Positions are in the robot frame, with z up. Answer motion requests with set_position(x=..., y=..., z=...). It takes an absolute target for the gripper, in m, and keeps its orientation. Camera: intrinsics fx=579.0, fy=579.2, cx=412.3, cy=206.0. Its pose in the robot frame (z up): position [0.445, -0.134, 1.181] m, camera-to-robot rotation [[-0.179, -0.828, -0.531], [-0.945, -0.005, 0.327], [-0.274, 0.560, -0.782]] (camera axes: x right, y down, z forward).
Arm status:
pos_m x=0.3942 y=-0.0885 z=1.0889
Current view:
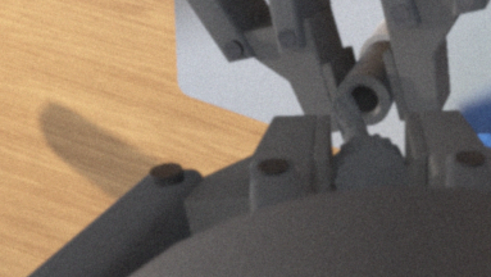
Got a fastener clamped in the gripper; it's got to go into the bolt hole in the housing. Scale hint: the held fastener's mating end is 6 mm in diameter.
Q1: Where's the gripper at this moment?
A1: x=0.3942 y=-0.0885 z=1.0889

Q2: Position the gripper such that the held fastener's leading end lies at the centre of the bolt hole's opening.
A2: set_position(x=0.3934, y=-0.0922, z=1.0854)
